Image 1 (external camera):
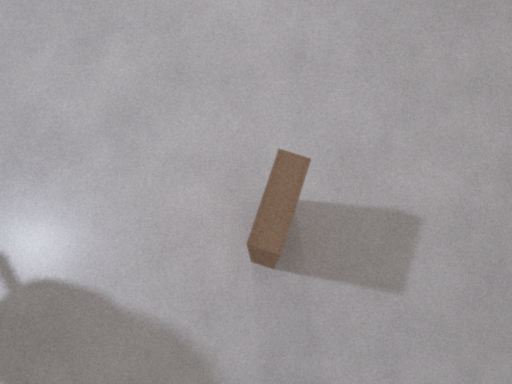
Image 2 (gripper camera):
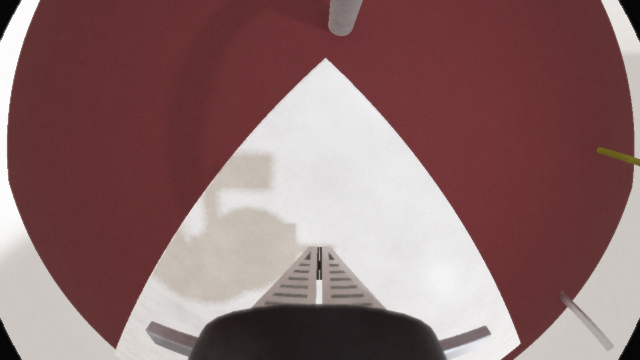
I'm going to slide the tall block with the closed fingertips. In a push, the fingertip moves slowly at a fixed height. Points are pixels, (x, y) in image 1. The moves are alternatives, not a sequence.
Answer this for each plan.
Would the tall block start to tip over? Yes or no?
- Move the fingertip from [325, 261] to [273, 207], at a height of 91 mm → Yes
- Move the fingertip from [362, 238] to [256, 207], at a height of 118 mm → Yes
